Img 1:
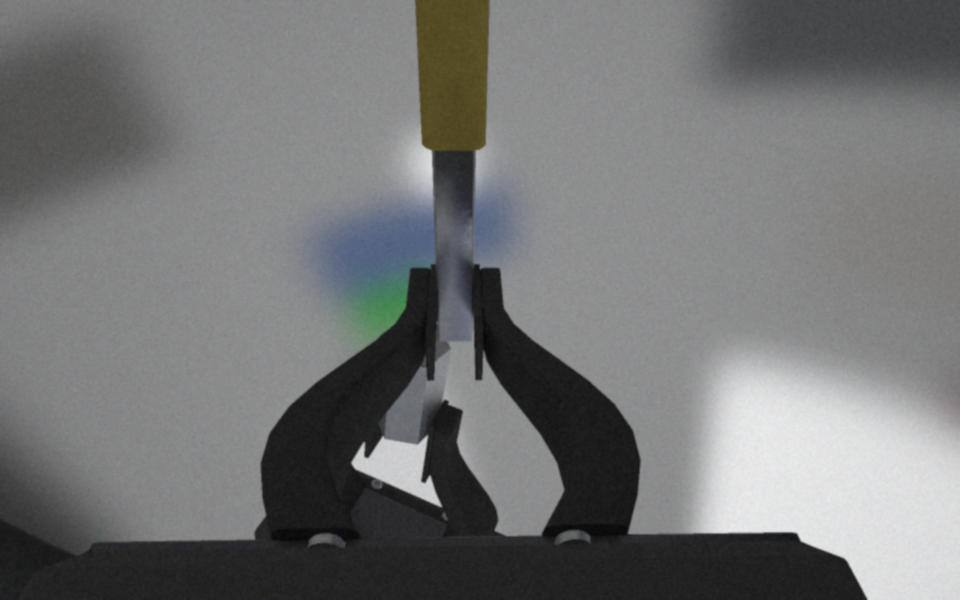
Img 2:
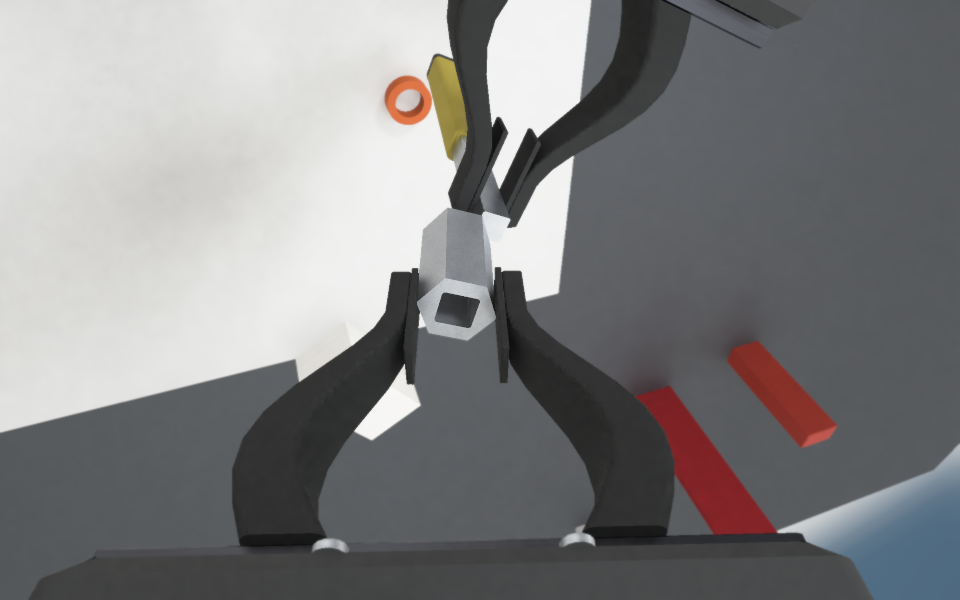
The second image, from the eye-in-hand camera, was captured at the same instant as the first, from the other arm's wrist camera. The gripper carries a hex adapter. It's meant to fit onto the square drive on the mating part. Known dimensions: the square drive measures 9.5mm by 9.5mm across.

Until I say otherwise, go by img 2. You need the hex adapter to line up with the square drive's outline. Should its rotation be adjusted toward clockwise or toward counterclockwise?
It should be adjusted toward clockwise.
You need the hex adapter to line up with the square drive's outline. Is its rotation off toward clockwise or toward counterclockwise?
It's off toward counterclockwise.
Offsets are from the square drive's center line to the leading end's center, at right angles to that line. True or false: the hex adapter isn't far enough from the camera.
True
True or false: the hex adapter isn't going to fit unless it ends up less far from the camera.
False
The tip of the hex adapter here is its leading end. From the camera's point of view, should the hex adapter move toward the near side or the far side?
Toward the far side.
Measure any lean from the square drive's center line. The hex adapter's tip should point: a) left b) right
a
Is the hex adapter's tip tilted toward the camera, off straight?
No.
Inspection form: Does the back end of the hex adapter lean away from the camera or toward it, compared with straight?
The back end leans 4° toward the camera.
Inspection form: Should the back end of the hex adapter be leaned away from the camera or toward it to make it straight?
The back end should be leaned 4° away from the camera.
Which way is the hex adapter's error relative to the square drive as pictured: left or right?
Left
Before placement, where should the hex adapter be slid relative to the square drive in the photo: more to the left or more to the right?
It should be slid more to the right.
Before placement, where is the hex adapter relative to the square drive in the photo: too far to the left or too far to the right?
It's too far to the left.
